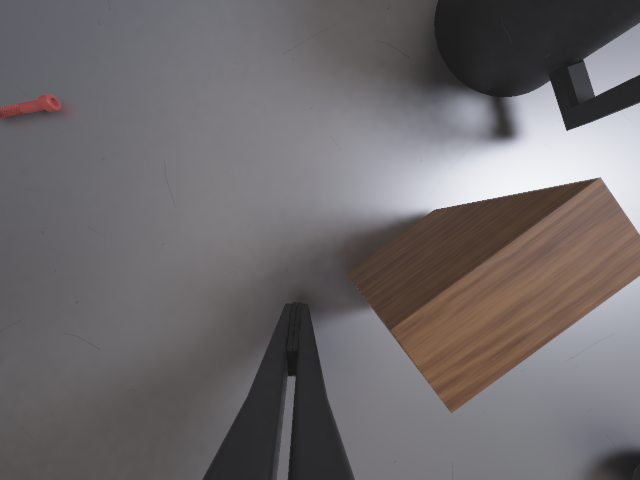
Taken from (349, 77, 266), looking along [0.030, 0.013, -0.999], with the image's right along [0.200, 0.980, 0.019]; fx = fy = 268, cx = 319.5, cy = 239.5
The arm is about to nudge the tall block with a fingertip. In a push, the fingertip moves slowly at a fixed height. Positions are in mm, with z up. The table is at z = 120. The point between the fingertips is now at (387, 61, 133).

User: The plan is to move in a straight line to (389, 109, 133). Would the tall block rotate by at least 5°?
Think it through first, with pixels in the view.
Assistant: The push goes from (297, 314) to (393, 298).
In the view, it goes mostly right.
The center of mass is at (439, 270). Projected to the push's height, it's at (411, 261).
The push's line passes below the center of mass.
Pushing right, below the center of mass, turns it counterclockwise.
Answer: Yes.
